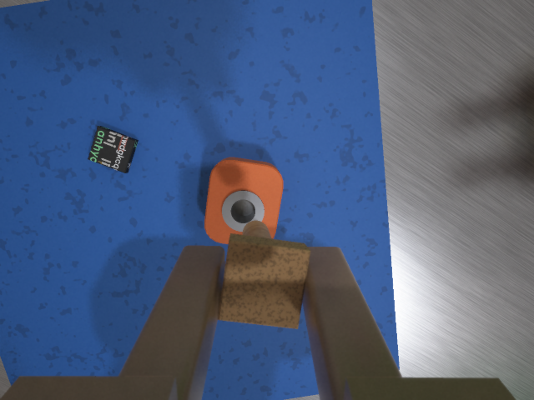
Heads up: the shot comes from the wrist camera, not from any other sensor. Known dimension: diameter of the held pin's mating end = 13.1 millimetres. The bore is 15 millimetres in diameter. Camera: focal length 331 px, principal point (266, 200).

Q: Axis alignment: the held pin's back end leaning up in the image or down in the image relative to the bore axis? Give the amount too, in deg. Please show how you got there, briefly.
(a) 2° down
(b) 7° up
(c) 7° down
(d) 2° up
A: Tip at (255, 233)
50 mm back along its center line: (260, 260)
If it were straight, that would be at (255, 276)
The difference has a component of 16.1 px up in the image
At about 2.67 px/mm, that's 16.1 / 2.67 = 6.0 mm
Its back end leans asin(6.0 / 50) = 7° that way, so its tip points down in the image
=> b
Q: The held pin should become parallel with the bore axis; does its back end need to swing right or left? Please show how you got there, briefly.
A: Tip at (255, 233)
50 mm back along its center line: (260, 260)
If it were straight, that would be at (255, 276)
The difference has a component of 4.1 px right
At about 2.86 px/mm, that's 4.1 / 2.86 = 1.4 mm
Its back end leans asin(1.4 / 50) = 2° that way, so its tip points left
=> Left
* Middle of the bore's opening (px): (243, 211)
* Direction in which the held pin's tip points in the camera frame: [-0.06, -0.09, 0.99]
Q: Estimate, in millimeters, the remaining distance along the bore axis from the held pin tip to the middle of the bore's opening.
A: Can't tell exactly when looking along the axis: probably 35 to 56 mm. A look from the side would settle it.
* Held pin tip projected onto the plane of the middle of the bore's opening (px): (255, 214)
